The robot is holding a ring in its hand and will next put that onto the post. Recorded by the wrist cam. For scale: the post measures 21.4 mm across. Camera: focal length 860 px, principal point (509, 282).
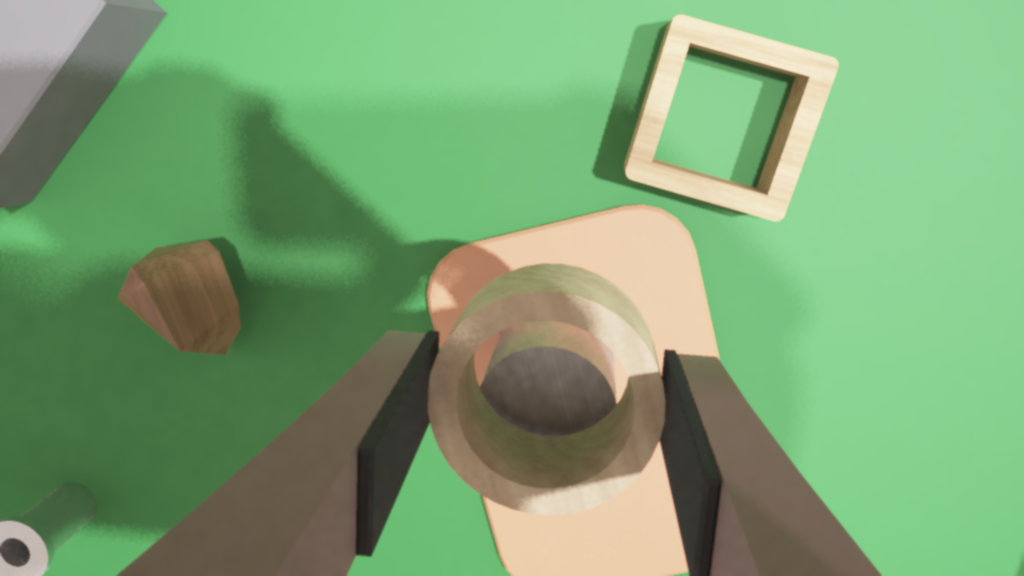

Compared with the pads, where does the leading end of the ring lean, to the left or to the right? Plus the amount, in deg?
right, 1°
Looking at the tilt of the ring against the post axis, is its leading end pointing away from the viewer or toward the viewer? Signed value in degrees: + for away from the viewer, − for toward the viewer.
0
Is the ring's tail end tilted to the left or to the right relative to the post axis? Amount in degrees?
0°
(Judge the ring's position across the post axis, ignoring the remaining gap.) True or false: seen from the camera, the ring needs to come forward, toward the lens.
False
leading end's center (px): (551, 363)
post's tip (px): (545, 414)
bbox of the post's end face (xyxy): [475, 346, 617, 479]
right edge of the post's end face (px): (616, 426)
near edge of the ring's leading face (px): (566, 263)
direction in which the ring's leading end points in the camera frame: [0.10, -0.23, 0.97]
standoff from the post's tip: 2.6 mm
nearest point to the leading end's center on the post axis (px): (544, 421)
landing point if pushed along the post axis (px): (552, 358)
